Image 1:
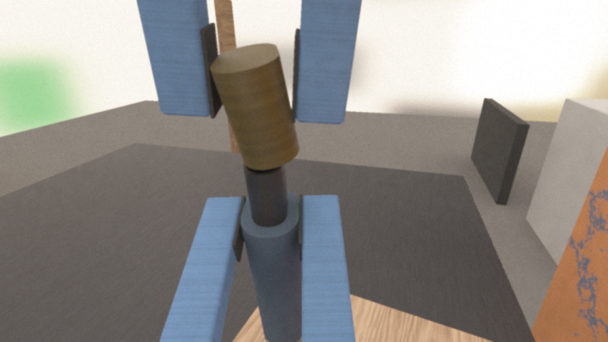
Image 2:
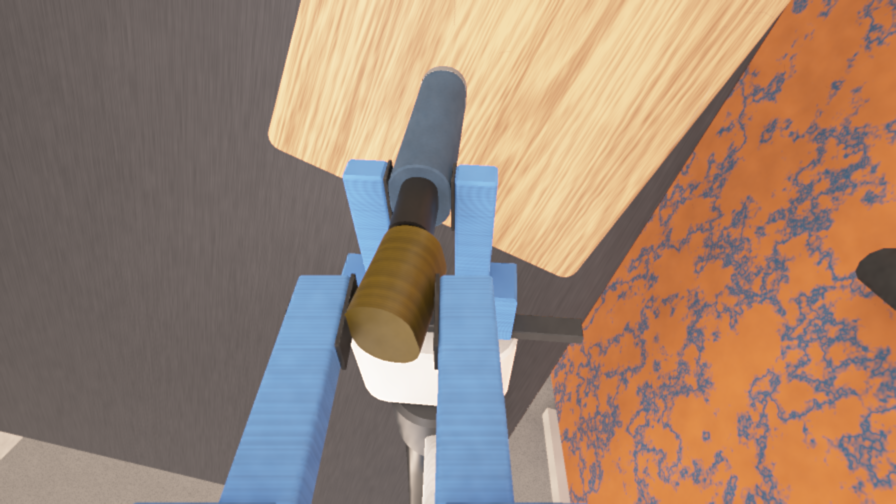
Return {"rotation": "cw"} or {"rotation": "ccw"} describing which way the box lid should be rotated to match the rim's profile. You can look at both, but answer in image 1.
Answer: {"rotation": "cw"}
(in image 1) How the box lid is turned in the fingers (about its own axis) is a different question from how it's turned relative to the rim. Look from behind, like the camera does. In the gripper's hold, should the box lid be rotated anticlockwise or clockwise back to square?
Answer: It should be rotated clockwise by 10 degrees.
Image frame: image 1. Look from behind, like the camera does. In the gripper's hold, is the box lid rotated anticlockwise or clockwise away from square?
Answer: It's rotated anticlockwise by 10 degrees.
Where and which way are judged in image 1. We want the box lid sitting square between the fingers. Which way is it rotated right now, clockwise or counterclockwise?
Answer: Right now it's rotated counterclockwise, by 10°.
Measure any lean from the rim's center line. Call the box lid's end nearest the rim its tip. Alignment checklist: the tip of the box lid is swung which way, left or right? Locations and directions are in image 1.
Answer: right
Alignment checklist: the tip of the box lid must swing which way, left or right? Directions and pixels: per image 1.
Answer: left
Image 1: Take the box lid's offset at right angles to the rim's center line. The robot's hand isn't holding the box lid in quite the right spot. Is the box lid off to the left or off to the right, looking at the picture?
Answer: It's off to the right.
